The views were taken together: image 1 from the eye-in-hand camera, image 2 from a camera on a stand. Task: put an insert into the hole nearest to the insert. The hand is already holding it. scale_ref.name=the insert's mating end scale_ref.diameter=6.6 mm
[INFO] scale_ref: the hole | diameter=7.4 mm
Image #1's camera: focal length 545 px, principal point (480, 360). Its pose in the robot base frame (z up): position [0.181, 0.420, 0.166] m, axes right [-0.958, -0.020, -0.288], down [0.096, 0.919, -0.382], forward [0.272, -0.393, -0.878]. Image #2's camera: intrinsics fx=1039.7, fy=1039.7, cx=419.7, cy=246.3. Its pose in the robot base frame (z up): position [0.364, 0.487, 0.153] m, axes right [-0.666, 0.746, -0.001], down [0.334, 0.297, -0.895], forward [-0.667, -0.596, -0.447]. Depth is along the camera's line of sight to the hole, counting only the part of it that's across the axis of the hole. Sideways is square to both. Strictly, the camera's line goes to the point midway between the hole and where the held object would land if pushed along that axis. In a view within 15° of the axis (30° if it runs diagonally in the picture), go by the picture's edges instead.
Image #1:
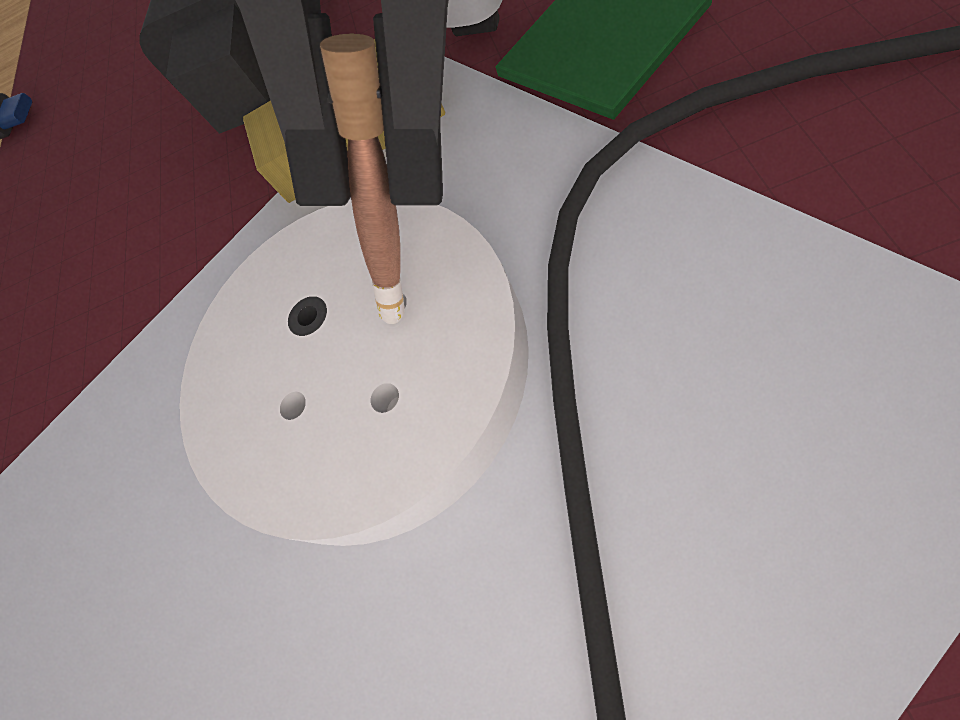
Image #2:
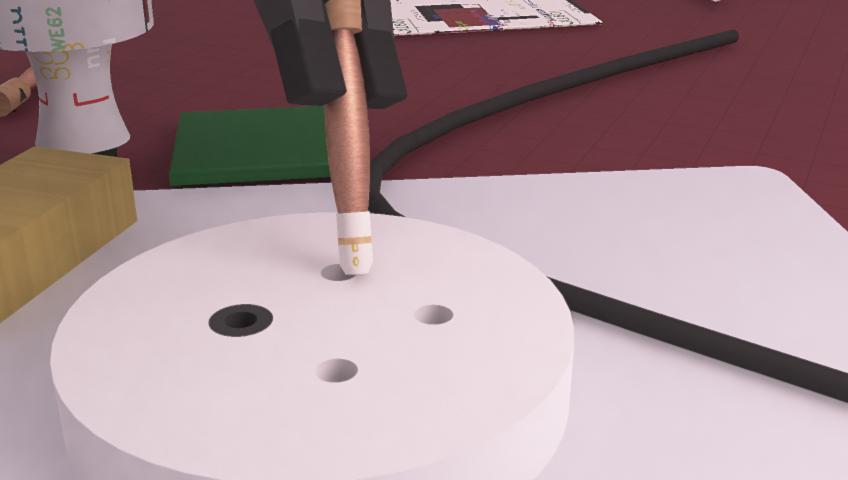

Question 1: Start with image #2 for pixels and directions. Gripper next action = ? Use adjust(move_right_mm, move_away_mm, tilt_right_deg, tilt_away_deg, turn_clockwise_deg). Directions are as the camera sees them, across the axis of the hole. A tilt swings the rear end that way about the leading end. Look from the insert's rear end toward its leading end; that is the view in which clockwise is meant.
adjust(-3.5, 2.8, 2, -25, 0)
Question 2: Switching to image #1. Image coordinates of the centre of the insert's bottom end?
(392, 317)
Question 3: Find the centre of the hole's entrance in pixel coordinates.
(393, 304)
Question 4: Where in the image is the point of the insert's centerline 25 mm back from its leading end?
(378, 233)
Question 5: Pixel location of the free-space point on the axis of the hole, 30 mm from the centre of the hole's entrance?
(331, 235)
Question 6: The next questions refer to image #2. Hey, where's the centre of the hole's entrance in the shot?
(339, 272)
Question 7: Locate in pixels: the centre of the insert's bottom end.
(356, 273)
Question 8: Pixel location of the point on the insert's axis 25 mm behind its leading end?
(348, 146)
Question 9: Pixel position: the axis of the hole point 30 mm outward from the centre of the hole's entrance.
(333, 130)
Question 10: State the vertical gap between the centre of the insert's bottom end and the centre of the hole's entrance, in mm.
1
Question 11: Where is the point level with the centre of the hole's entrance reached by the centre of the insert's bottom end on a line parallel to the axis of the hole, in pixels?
(357, 278)
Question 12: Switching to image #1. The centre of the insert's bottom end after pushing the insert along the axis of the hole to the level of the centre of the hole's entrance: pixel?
(394, 319)
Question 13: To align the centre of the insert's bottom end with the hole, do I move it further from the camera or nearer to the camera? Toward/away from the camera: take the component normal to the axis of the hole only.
Further
